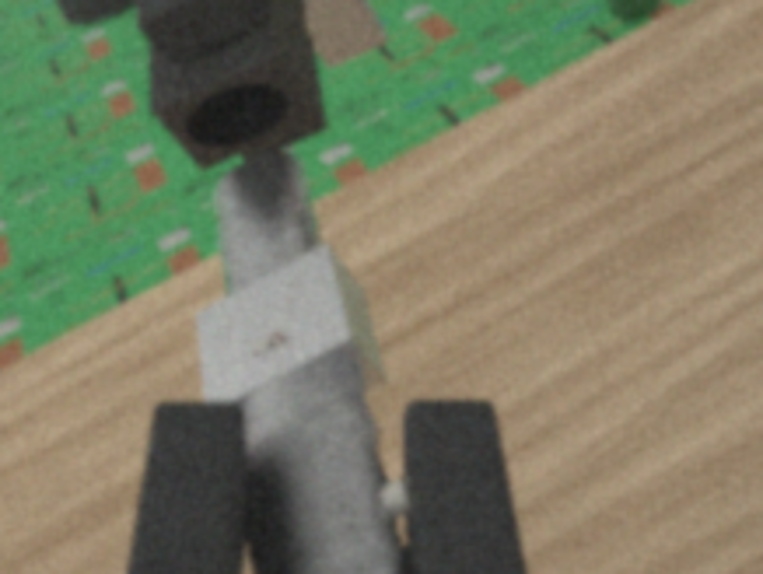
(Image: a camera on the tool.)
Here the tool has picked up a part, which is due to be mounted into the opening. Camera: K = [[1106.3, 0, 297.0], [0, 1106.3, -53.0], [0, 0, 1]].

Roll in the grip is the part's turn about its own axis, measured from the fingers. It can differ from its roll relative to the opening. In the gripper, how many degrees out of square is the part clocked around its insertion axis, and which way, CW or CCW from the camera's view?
29° CCW

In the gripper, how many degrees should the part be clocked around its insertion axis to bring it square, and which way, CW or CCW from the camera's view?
29° CW

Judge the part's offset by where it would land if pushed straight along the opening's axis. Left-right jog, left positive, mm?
2.2 mm

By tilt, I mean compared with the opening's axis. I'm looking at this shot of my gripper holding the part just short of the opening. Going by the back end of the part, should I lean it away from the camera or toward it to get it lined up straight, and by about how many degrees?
Away from the camera, 7°

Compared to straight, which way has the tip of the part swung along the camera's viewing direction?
Away from the camera

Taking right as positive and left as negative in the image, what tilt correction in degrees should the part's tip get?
3°

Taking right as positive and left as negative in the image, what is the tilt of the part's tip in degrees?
-3°

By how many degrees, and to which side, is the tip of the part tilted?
3° to the left

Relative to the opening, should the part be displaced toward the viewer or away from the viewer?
Toward the viewer

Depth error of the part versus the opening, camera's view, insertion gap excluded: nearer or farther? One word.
farther

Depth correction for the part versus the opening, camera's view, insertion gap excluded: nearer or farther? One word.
nearer
